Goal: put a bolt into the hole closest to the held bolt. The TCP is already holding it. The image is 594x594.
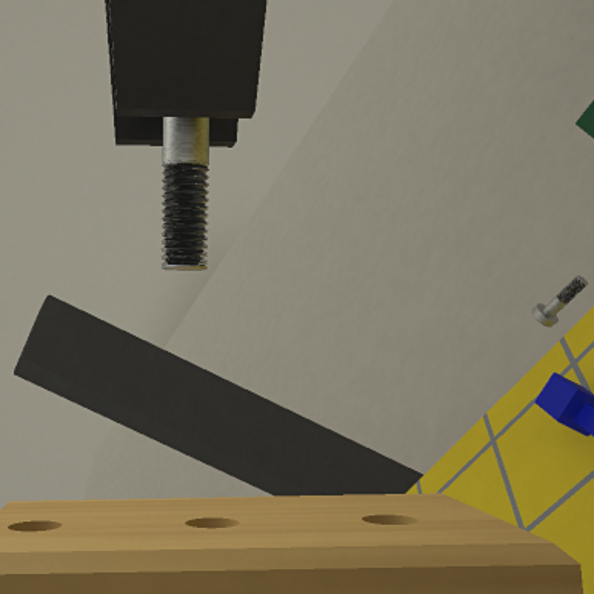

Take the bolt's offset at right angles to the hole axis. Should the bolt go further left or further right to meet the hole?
right
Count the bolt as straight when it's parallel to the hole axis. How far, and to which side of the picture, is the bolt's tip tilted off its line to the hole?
2° to the left
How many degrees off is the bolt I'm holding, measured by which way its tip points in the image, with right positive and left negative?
-2°
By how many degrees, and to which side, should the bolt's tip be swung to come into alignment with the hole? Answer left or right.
2 degrees, right
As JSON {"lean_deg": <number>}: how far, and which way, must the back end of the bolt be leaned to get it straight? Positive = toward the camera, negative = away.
{"lean_deg": -3}
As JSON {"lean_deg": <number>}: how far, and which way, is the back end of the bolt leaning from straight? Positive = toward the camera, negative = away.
{"lean_deg": 3}
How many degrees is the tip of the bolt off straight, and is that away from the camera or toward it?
3°, away from the camera
